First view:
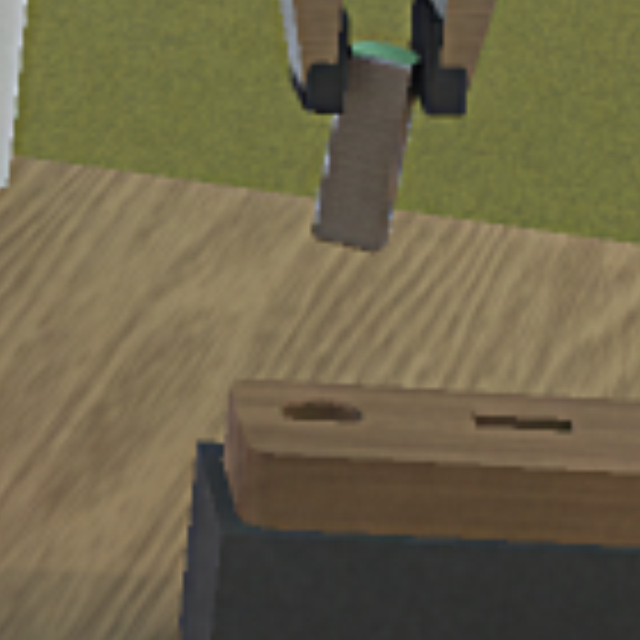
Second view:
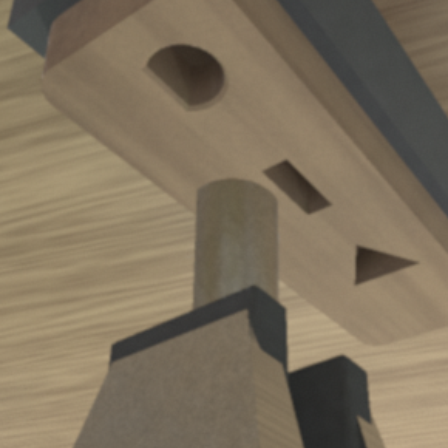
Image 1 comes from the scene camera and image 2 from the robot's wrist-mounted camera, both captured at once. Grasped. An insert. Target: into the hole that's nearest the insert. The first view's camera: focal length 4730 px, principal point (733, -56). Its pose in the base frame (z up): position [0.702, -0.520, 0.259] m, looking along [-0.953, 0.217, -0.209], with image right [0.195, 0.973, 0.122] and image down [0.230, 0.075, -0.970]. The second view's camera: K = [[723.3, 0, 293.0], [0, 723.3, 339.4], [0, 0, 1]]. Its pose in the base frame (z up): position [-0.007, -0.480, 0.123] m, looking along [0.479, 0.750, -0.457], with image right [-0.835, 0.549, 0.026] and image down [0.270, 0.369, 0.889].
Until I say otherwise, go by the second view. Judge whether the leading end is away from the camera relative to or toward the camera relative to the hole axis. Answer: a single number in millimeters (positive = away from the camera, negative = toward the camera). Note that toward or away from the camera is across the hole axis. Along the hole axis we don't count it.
-3
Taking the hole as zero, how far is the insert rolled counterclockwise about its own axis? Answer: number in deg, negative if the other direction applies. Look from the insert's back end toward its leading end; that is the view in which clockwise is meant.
-18
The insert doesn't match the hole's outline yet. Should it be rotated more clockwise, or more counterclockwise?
It should be rotated more counterclockwise.
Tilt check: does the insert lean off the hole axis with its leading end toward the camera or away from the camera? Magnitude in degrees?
toward, 5°
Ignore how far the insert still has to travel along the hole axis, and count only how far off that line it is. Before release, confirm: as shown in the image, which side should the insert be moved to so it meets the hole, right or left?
Left
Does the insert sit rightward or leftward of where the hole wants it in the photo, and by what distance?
Rightward, 7 mm
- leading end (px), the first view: (348, 241)
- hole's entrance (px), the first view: (320, 412)
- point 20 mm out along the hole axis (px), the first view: (334, 281)
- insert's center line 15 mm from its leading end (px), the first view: (367, 145)
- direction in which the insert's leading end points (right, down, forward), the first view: [-0.20, 0.95, 0.25]
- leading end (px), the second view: (234, 201)
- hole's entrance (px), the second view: (185, 79)
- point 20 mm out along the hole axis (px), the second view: (178, 187)
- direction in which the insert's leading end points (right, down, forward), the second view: [-0.02, -0.93, 0.37]
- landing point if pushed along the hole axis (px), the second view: (236, 67)
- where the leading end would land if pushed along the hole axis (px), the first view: (331, 396)
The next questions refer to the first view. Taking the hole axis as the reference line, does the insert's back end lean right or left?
right
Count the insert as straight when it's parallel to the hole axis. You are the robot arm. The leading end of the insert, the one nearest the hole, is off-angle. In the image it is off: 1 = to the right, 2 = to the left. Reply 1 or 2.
2
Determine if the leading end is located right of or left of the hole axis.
right
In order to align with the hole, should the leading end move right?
no
